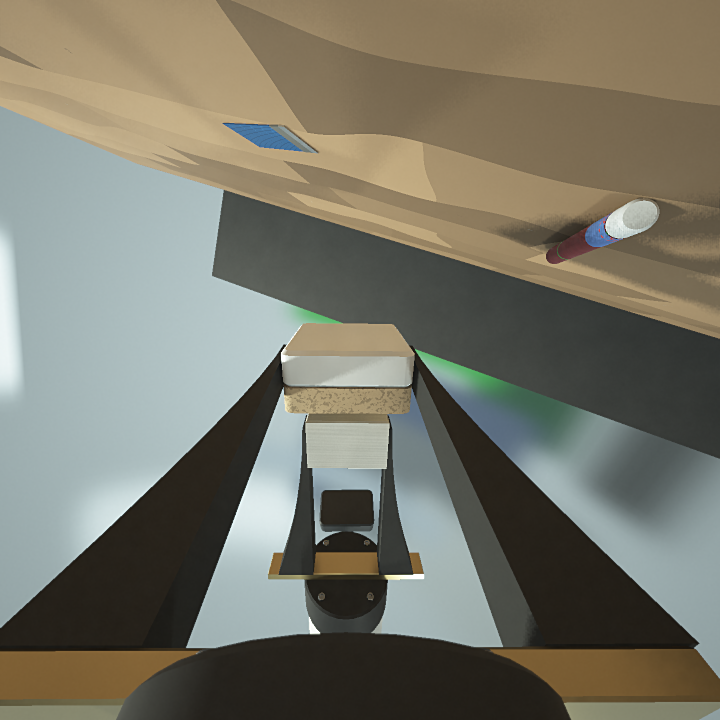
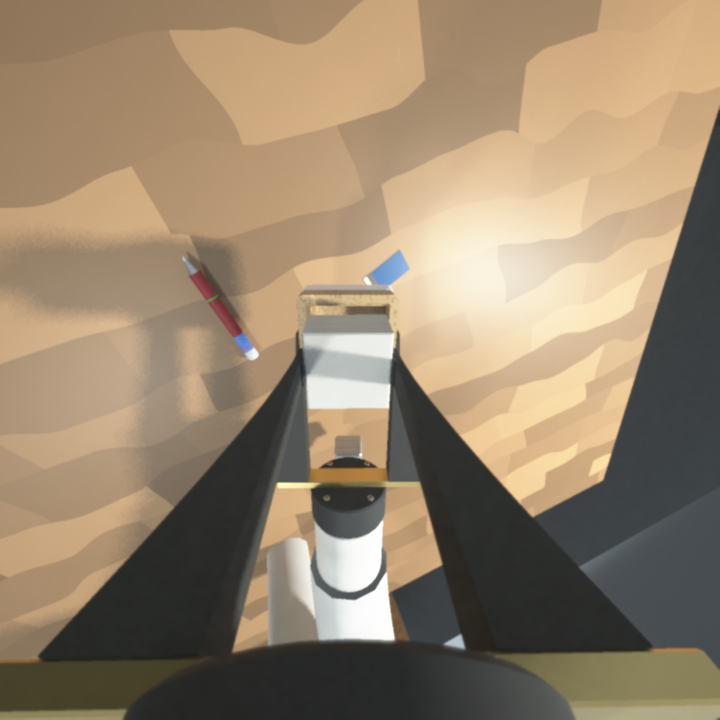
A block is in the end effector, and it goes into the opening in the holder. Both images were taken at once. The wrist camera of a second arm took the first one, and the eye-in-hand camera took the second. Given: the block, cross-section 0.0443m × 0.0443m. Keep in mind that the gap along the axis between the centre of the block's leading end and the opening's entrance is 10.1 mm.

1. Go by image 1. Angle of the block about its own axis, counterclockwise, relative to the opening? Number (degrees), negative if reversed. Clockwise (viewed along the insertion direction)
0.0
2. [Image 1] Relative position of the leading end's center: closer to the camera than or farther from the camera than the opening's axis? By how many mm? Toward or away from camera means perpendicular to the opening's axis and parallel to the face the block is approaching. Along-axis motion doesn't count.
0.0 mm
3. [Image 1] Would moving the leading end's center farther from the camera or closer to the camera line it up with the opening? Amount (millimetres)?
0.0 mm
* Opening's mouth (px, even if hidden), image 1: (347, 386)
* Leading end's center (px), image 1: (347, 401)
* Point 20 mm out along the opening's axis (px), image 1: (347, 416)
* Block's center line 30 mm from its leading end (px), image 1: (347, 443)
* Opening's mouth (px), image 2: (347, 342)
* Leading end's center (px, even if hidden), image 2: (347, 349)
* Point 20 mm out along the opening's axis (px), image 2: (347, 356)
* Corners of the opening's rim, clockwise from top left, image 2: (308, 306), (386, 306), (382, 374), (313, 375)
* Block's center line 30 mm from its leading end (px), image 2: (347, 373)
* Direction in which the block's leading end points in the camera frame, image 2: [-0.01, -0.44, 0.90]
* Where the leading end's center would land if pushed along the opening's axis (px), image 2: (347, 342)
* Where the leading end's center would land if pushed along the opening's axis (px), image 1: (347, 386)
